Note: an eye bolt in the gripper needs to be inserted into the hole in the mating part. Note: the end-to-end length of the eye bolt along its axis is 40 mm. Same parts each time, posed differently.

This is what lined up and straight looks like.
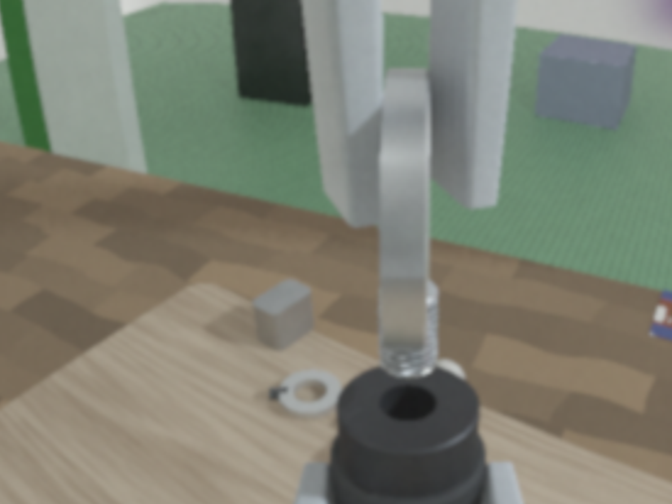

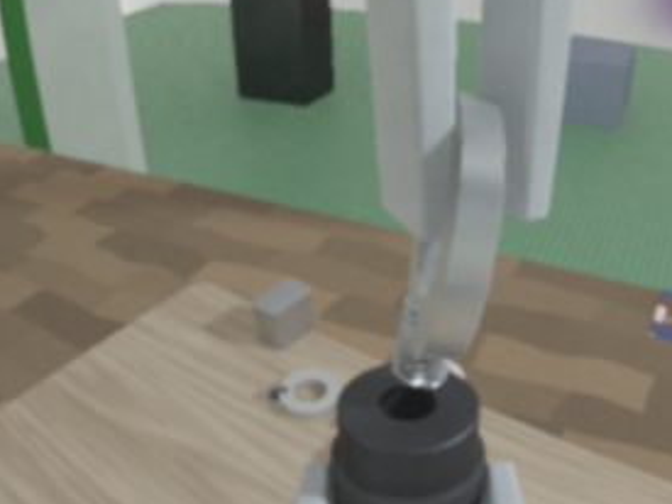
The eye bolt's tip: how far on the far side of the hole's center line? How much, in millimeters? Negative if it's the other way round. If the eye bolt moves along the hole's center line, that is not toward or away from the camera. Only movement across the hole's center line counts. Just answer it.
1.5
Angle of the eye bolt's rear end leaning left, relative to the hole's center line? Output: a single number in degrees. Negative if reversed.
-9.6
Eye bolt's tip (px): x=419, y=372
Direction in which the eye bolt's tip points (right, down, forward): [-0.17, 0.91, 0.38]

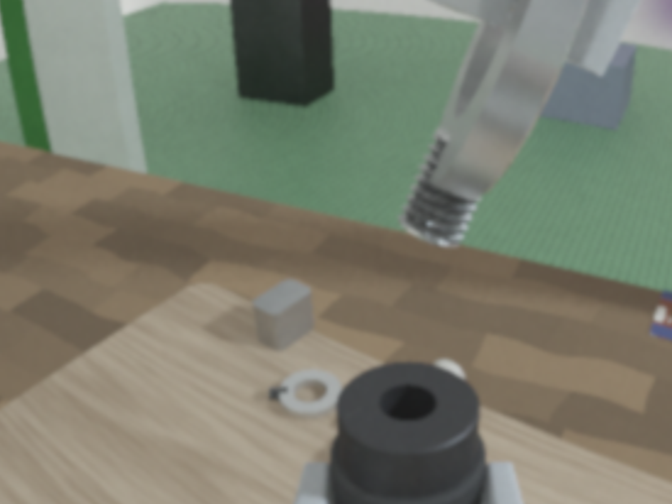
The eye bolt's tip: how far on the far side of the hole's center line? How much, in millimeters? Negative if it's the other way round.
-4.9
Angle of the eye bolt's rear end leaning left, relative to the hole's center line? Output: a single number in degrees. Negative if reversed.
-22.2
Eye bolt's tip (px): x=428, y=232
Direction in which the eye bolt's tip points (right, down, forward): [-0.38, 0.88, 0.29]

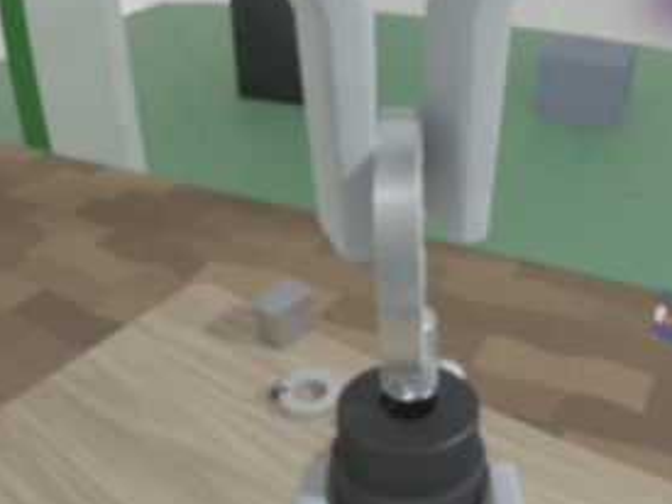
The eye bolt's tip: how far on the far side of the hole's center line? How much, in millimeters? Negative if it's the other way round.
1.8
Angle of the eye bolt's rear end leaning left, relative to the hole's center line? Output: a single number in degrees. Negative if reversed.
1.9
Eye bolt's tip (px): x=409, y=384
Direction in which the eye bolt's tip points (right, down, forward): [0.03, 0.91, 0.42]

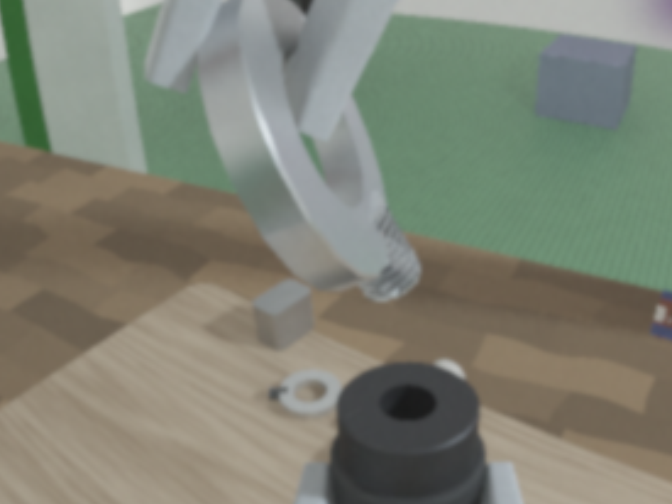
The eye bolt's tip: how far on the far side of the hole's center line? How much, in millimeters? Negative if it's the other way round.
-1.5
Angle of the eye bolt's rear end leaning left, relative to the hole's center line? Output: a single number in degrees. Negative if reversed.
23.9
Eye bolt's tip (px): x=393, y=279
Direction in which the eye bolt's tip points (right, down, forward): [0.40, 0.72, 0.57]

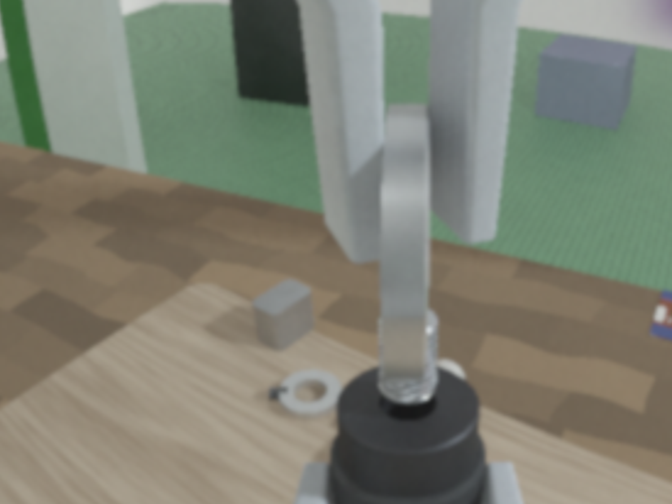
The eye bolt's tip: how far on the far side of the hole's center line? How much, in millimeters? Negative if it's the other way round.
0.0
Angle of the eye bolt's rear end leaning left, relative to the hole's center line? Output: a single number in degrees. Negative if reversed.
-0.1
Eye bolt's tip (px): x=407, y=386
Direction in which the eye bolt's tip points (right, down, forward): [0.00, 0.89, 0.45]

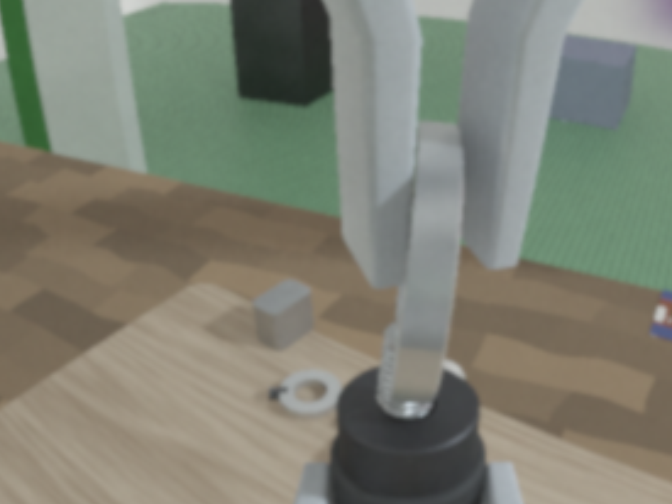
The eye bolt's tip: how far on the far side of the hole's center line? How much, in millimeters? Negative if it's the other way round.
-1.2
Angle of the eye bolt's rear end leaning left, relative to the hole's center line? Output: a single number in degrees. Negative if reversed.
-5.9
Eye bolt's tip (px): x=405, y=400
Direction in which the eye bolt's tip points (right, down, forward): [-0.10, 0.86, 0.49]
